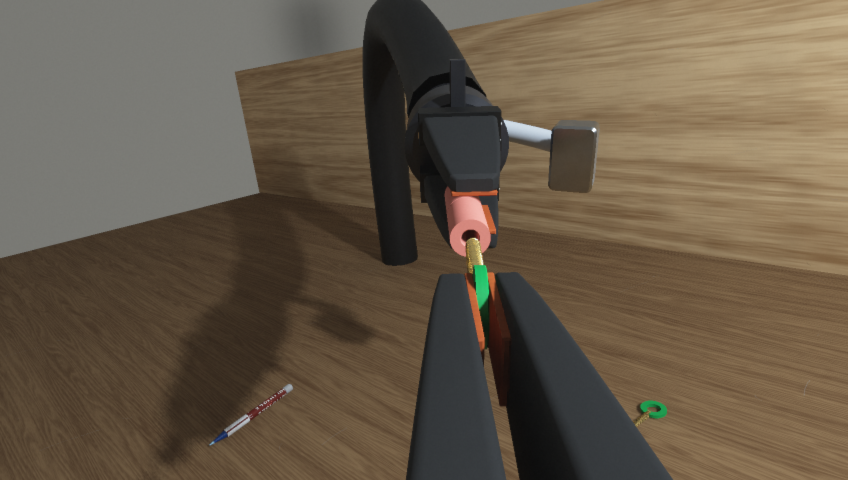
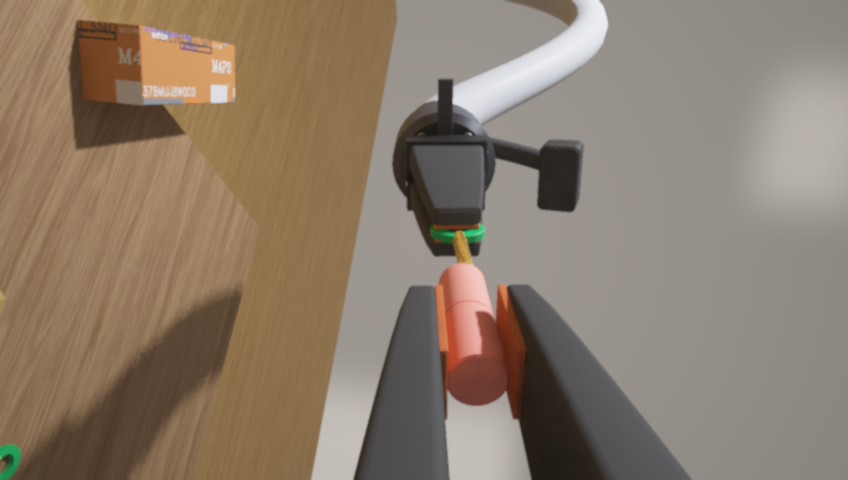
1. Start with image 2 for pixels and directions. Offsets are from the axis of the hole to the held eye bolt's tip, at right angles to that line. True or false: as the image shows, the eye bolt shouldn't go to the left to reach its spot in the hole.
False

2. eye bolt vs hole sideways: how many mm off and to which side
2.3 mm, right

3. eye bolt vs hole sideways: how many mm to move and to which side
2.3 mm, left

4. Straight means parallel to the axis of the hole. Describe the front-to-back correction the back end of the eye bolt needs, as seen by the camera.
Leaning toward the camera
